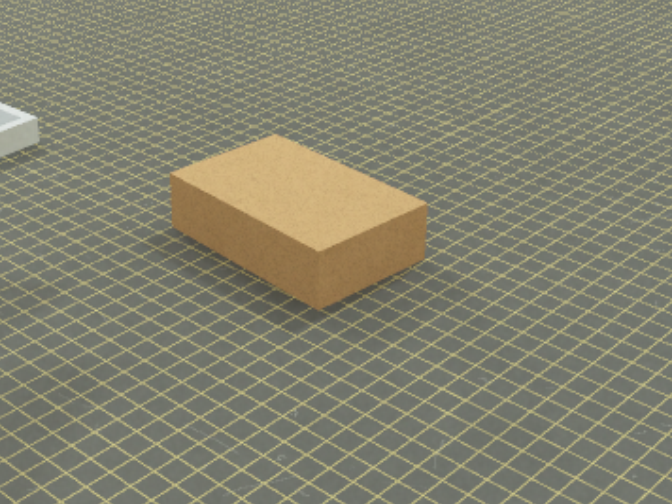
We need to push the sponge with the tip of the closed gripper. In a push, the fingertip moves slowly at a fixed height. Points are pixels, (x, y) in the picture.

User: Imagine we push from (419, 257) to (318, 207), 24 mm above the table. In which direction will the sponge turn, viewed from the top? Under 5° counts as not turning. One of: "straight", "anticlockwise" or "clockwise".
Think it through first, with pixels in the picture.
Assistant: In the picture, it goes mostly left.
The center of mass is at (295, 215). Projected to the push's height, it's at (295, 196).
The push's line passes through the center of mass.
Pushing left, through the center of mass, slides it with almost no turn.
Answer: straight
